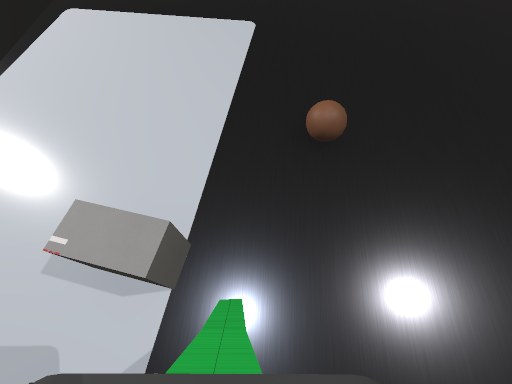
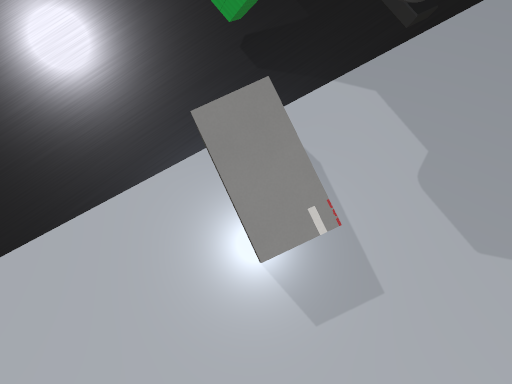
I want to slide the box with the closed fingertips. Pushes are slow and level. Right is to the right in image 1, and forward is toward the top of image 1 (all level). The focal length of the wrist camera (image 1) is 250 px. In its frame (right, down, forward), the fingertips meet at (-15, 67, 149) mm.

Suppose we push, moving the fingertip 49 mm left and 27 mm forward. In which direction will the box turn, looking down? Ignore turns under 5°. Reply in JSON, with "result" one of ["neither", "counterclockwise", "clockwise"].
{"result": "neither"}

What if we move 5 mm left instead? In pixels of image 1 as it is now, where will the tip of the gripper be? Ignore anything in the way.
(222, 304)

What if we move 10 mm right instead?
(248, 304)

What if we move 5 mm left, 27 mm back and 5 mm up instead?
(218, 359)

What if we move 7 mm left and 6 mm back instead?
(219, 315)

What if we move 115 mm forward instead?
(237, 149)

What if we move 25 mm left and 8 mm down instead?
(193, 305)
